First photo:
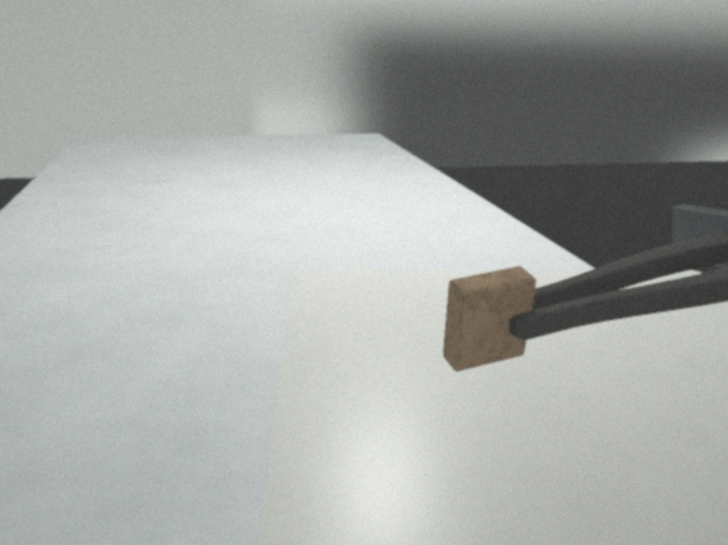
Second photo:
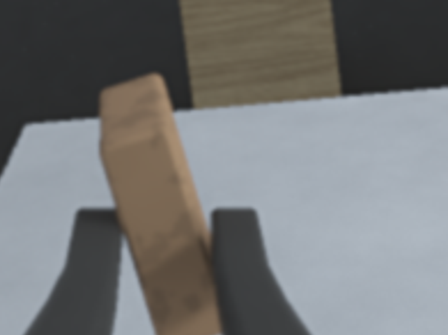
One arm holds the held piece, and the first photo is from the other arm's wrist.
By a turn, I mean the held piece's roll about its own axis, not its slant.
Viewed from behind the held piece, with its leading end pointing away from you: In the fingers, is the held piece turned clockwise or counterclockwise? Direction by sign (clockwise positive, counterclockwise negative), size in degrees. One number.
-17
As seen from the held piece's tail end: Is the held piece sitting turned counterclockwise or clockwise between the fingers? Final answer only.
counterclockwise
